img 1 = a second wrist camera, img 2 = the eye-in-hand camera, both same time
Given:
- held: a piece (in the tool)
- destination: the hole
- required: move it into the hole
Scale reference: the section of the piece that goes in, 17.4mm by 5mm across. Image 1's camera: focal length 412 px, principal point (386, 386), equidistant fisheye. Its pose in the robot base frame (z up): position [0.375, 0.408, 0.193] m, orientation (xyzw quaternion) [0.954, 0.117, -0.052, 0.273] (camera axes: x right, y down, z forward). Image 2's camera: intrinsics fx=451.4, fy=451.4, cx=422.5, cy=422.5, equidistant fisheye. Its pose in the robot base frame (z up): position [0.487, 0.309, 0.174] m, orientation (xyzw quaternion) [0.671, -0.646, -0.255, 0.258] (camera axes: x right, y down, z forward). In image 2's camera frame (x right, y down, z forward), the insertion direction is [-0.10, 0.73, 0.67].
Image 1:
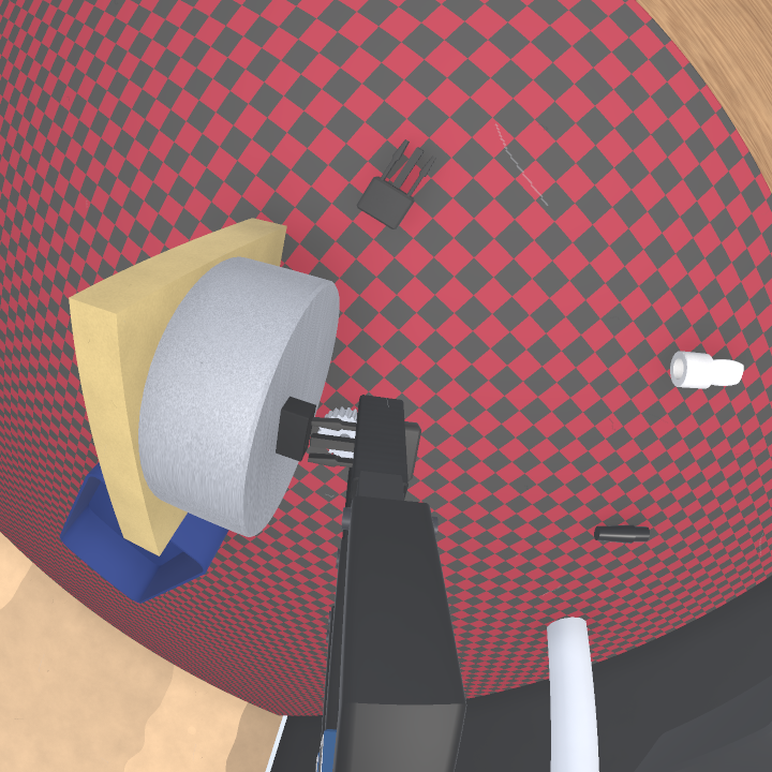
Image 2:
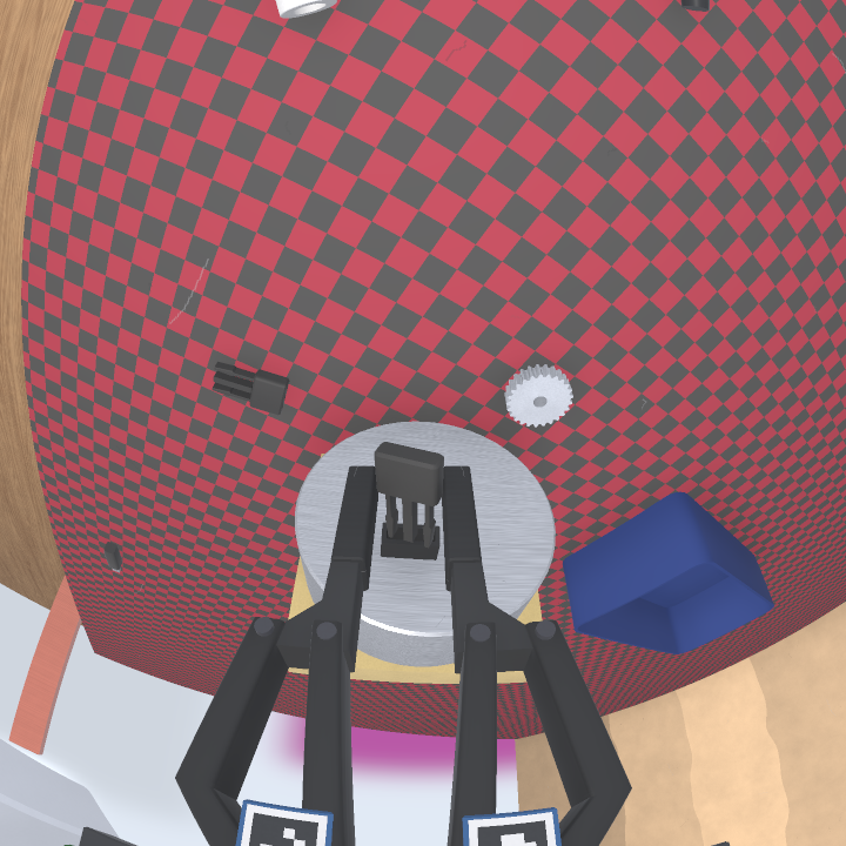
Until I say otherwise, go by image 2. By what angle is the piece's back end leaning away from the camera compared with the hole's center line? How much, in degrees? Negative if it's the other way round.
9

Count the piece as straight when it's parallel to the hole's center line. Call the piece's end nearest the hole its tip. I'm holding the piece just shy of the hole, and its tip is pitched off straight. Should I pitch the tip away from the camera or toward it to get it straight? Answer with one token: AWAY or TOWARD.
AWAY

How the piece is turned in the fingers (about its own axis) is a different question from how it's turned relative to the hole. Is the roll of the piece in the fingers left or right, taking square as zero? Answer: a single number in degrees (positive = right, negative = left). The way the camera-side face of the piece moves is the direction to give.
-20

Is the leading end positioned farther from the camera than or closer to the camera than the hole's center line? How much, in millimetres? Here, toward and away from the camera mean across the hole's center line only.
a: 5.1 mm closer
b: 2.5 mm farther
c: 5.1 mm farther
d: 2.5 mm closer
d

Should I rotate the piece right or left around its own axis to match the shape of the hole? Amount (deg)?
20 degrees right

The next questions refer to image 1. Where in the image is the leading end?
(310, 439)

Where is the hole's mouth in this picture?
(308, 434)

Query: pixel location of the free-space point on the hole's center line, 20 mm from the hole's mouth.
(360, 451)

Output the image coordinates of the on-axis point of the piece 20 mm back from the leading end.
(365, 446)

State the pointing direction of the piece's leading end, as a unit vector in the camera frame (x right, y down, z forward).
[-0.99, -0.13, -0.09]

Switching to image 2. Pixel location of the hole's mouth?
(411, 534)

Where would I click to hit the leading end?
(410, 537)

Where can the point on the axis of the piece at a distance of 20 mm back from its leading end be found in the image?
(409, 496)

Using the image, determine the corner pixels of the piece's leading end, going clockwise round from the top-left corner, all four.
(393, 527), (433, 538), (428, 548), (388, 536)

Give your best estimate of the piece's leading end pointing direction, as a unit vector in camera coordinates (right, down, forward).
[0.00, 0.84, 0.54]

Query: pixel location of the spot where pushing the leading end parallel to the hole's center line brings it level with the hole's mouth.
(410, 539)

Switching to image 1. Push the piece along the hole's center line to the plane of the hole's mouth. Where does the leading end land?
(306, 438)

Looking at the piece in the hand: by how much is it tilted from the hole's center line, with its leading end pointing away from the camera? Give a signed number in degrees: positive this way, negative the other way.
-3
